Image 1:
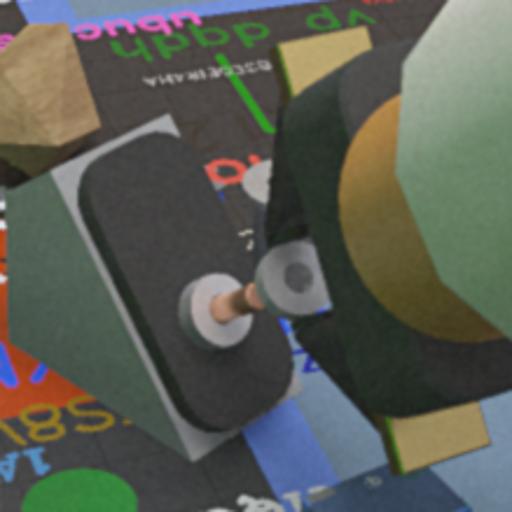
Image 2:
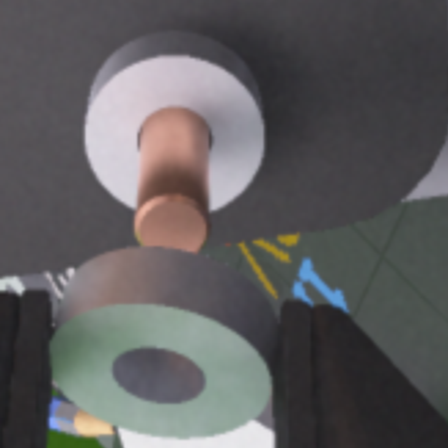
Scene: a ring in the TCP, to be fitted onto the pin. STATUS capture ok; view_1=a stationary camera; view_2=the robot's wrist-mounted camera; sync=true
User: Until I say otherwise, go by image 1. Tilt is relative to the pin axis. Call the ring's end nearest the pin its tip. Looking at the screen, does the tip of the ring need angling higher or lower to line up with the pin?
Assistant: Higher
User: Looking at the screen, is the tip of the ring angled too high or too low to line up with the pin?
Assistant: Too low
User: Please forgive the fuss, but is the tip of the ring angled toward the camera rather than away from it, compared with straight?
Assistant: No
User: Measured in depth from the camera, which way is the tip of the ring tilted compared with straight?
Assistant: Away from the camera
